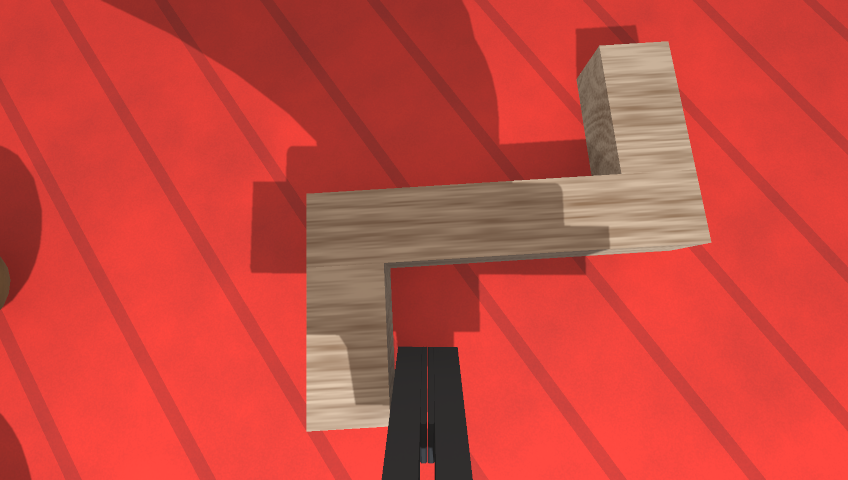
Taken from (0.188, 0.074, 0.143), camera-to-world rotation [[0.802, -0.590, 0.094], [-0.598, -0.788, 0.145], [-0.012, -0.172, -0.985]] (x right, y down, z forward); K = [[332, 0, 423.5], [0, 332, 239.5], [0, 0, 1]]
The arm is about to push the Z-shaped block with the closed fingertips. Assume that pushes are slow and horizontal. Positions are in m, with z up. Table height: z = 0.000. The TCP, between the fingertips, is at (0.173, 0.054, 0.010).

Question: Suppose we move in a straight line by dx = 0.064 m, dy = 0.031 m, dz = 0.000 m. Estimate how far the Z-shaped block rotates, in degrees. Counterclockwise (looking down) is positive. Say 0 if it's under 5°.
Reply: 0

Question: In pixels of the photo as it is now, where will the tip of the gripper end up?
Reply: (506, 205)

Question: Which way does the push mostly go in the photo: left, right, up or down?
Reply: up

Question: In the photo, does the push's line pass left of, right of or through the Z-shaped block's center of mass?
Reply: Through it

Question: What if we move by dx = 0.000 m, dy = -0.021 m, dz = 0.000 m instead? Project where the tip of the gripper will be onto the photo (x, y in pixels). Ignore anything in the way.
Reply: (461, 412)
